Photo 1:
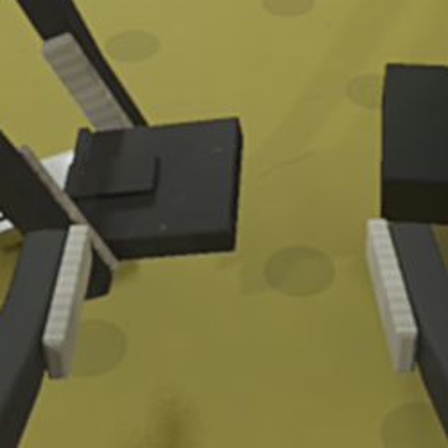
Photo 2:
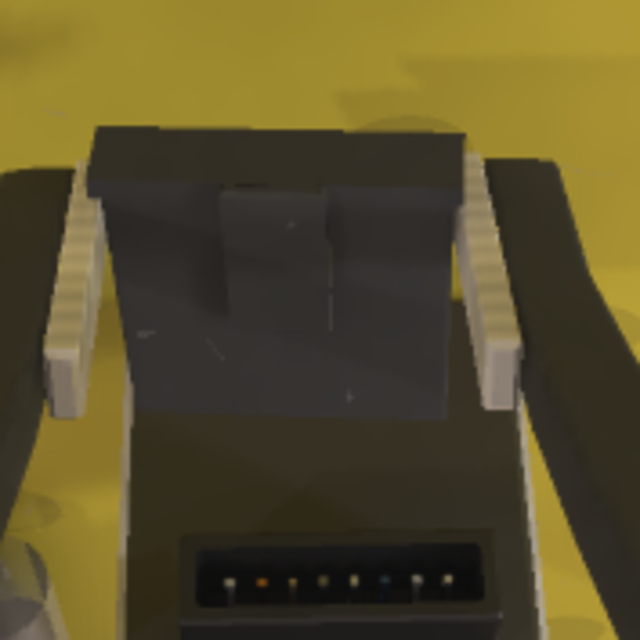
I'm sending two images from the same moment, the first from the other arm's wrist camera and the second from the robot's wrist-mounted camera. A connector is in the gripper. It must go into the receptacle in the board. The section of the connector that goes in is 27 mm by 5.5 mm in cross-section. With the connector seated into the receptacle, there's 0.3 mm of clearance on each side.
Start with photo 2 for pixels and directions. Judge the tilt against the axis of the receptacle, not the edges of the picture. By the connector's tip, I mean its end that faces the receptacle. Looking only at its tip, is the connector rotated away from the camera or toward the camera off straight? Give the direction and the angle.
Toward the camera, 10°

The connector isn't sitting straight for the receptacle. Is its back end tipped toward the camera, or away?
Away

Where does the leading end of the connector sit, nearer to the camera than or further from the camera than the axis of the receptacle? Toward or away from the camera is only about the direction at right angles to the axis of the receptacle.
Further

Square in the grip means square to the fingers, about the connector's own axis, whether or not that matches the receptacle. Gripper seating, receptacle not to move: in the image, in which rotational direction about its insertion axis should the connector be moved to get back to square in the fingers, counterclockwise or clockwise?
Counterclockwise

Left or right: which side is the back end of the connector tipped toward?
Left

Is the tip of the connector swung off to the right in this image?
Yes.

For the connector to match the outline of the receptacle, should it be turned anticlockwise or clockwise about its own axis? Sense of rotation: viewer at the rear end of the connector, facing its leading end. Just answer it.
Anticlockwise

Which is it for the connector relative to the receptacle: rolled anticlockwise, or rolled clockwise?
Clockwise
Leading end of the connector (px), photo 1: (237, 181)
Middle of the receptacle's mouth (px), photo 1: (382, 138)
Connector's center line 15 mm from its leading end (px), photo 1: (150, 189)
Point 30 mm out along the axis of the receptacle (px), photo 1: (200, 129)
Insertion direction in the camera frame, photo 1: [0.99, 0.06, -0.09]
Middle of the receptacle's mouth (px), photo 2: (339, 574)
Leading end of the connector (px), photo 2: (291, 393)
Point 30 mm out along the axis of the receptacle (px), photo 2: (345, 431)
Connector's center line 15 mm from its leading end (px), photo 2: (284, 279)
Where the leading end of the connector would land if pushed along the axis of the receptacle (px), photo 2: (293, 507)
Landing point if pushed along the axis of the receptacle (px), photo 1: (378, 189)

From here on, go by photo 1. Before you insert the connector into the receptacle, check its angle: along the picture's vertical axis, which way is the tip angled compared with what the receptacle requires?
Up

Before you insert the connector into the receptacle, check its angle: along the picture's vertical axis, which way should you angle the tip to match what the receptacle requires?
Down
